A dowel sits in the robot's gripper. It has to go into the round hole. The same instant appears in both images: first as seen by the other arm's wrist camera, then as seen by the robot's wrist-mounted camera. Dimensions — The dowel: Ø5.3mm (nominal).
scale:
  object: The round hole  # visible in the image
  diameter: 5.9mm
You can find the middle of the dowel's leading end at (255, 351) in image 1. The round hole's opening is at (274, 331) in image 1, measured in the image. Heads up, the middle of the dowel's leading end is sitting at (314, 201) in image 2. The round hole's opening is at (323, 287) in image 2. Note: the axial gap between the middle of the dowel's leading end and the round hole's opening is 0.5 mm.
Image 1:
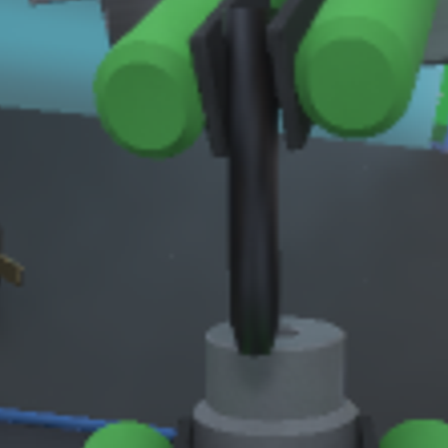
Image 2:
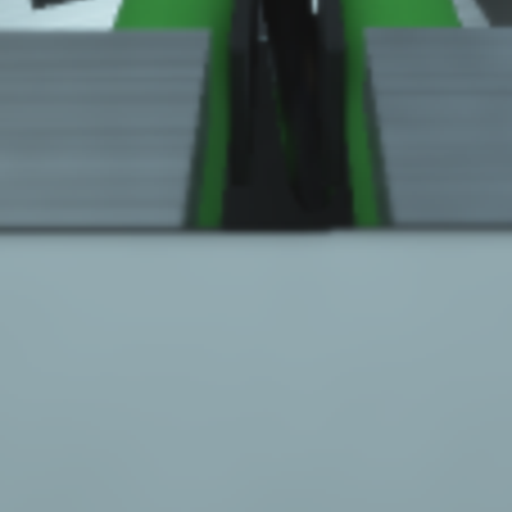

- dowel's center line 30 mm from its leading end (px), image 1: (251, 63)
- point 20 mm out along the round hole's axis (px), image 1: (273, 157)
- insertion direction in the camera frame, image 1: [0.01, 0.98, 0.20]
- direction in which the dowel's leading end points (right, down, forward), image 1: [0.01, 0.98, 0.22]
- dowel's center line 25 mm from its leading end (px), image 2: (289, 21)
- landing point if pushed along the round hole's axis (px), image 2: (315, 204)
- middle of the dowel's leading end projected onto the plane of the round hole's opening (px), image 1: (255, 356)

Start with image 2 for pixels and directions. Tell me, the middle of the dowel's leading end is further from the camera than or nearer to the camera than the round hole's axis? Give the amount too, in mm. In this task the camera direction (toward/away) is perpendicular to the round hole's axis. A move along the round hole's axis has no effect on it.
further, 12 mm

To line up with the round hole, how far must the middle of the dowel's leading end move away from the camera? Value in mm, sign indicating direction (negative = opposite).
-12

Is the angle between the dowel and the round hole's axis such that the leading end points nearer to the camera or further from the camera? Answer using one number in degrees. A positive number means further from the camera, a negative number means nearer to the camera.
-1
